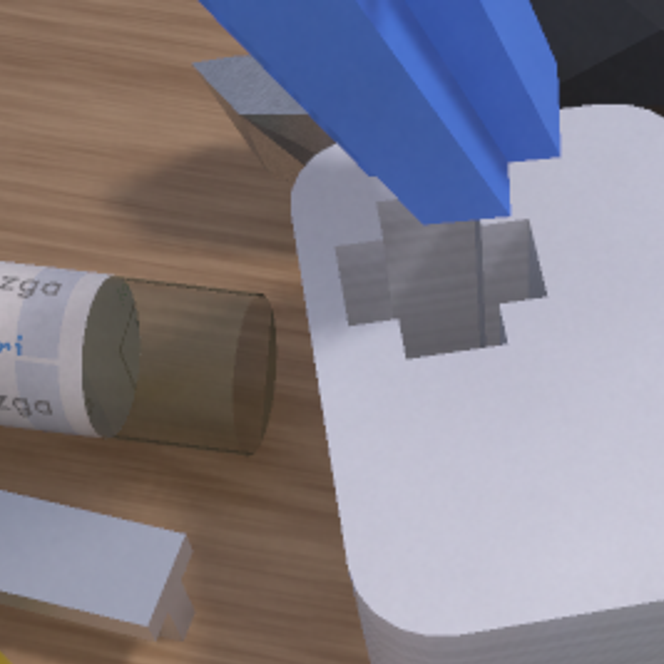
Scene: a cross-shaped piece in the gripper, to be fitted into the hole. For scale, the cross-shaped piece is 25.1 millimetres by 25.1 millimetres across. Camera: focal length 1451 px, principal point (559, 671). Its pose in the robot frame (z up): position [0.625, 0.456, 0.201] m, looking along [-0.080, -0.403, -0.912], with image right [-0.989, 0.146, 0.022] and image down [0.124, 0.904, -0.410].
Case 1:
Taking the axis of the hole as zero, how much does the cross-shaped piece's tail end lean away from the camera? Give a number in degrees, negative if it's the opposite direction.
-26

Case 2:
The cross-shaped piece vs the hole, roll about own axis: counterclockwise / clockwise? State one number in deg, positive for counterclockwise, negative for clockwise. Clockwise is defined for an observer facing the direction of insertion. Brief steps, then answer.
Across its tip, its midline runs from (378, 133) to (551, 115)
Matched to the hole, that would run from (380, 149) to (549, 98)
So it's rolled about 11° clockwise
Answer: -11

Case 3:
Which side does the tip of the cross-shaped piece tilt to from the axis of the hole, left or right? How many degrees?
Right, 13°

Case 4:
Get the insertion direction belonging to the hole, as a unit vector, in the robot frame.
[0.00, 0.00, -1.00]

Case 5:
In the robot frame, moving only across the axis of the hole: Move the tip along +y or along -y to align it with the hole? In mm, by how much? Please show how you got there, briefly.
Move right ≈ -4.4 mm, along [-1.00, 0.07, 0.00]
Move farther from the camera ≈ -7.3 mm, along [-0.07, -1.00, 0.00]
y: -4.4 × 0.07 + -7.3 × -1.0 = 7.0 mm
Answer: +y, 7.0 mm

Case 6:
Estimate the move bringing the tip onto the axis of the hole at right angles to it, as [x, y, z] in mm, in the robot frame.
[4.8, 7.0, 0.0]

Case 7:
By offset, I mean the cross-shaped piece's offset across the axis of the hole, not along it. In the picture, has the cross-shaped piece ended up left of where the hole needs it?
No

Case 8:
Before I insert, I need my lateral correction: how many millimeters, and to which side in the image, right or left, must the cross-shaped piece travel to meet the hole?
4.4 mm, left

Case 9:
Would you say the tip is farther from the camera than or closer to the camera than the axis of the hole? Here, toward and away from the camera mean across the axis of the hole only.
Farther

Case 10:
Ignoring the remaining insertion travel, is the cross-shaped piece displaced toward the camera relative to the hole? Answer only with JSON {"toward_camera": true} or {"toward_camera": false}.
{"toward_camera": false}

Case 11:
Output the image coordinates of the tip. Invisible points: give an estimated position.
(464, 124)

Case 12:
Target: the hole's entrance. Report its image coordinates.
(440, 271)

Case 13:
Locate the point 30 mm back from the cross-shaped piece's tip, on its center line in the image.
(400, 30)

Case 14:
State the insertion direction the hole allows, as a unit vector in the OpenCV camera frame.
[-0.02, 0.41, 0.91]

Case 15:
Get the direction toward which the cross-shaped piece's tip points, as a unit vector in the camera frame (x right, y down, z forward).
[0.16, -0.04, 0.99]

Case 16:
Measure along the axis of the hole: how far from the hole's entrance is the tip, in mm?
19.2 mm

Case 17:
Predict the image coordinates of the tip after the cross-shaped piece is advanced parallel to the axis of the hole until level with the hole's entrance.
(469, 228)
